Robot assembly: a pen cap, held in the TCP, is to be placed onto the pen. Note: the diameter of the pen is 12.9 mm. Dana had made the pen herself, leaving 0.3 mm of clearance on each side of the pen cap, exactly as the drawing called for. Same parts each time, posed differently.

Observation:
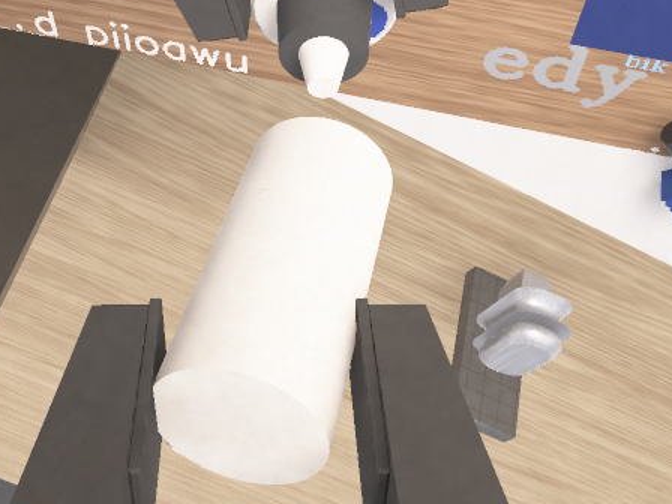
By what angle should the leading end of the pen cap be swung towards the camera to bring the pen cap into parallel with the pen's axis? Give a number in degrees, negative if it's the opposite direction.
12
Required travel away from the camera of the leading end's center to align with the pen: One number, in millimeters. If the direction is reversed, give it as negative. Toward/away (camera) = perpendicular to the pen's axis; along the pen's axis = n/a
0.1
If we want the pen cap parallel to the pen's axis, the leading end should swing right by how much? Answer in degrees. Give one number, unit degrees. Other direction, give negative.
-11
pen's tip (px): [322, 87]

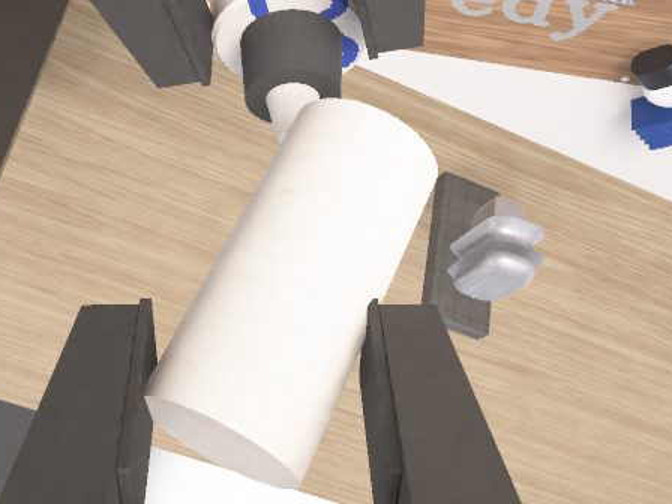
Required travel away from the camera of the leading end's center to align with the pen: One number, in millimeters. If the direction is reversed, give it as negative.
5.6
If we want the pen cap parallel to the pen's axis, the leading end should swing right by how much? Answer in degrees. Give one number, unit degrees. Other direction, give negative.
-26
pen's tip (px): [293, 139]

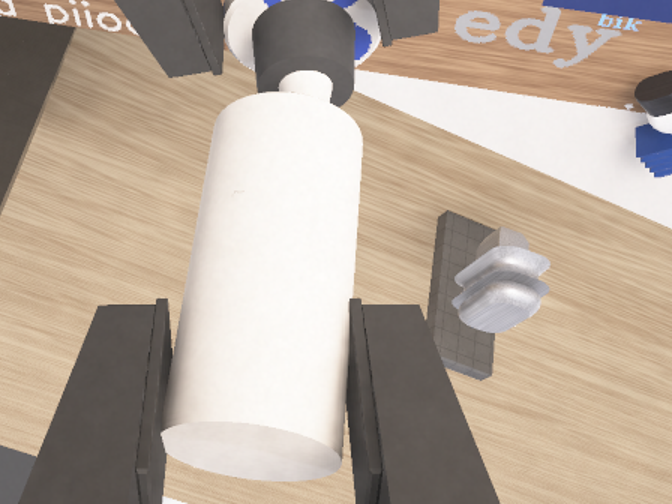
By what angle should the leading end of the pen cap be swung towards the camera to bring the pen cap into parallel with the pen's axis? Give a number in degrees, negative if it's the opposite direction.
0
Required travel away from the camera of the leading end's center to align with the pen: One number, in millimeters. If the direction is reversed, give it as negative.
2.9
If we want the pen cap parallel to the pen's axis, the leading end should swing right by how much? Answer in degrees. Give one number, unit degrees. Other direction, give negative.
-7
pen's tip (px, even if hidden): [307, 126]

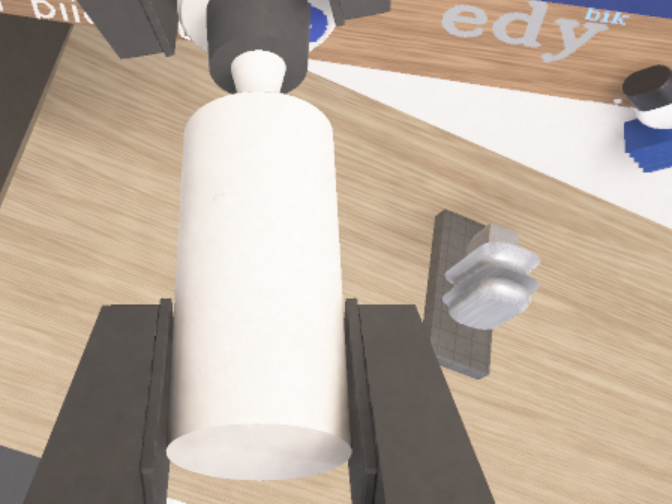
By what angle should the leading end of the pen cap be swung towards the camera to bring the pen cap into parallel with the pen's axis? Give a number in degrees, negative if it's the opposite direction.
0
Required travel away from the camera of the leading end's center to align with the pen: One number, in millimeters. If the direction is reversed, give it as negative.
0.0
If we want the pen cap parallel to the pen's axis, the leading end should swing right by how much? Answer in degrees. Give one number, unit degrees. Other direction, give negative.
0
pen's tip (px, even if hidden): [258, 107]

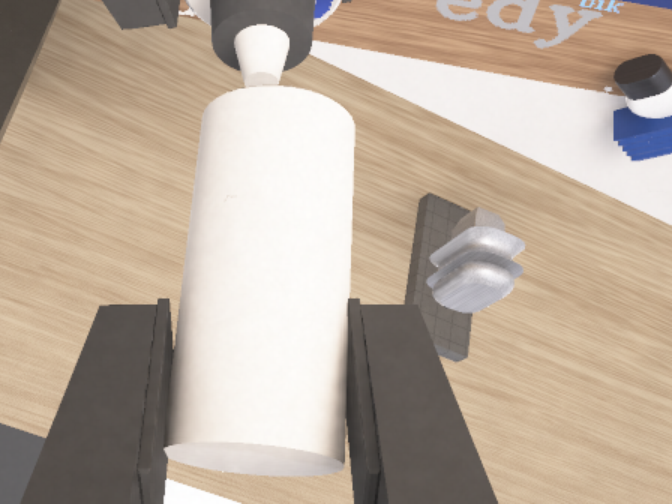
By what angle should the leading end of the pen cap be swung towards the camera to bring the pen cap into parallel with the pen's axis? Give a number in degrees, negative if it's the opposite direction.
-6
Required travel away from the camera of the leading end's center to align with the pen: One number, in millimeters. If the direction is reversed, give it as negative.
0.2
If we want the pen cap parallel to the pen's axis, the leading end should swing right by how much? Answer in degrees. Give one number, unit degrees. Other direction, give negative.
-4
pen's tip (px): [261, 82]

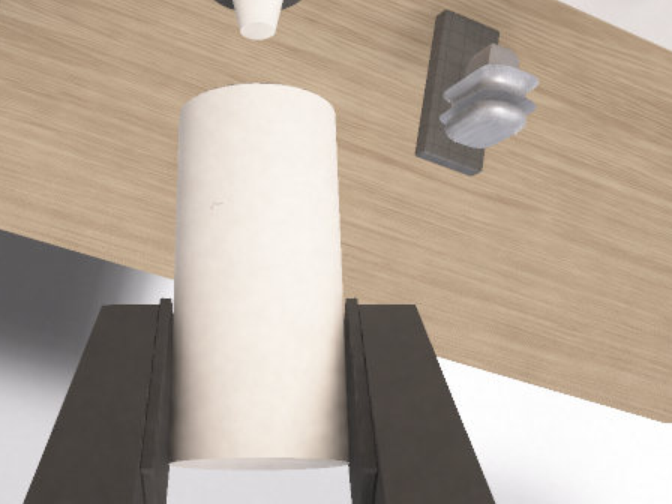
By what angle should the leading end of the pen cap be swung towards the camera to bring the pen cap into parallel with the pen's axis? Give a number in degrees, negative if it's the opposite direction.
0
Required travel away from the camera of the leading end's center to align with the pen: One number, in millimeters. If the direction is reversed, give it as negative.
0.1
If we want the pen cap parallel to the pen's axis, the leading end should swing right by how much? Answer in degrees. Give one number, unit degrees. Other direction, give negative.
0
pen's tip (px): [257, 31]

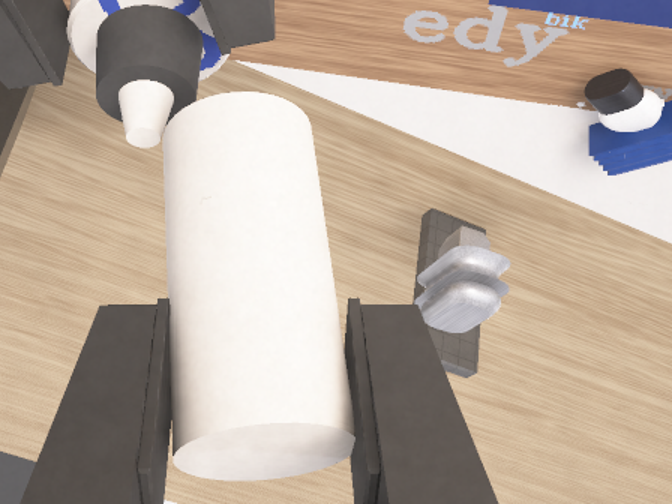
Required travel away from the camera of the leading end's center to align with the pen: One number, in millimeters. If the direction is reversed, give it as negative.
1.9
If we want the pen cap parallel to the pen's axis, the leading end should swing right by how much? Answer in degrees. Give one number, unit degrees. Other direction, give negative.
4
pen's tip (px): [143, 137]

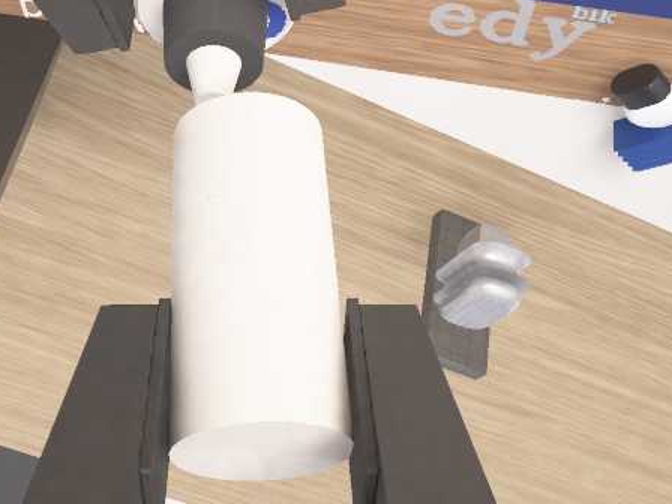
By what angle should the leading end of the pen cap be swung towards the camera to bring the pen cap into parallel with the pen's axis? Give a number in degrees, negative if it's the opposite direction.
1
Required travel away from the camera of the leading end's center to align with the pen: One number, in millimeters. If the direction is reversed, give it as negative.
-1.3
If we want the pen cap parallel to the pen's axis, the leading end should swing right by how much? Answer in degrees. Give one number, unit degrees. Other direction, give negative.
2
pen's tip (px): [212, 102]
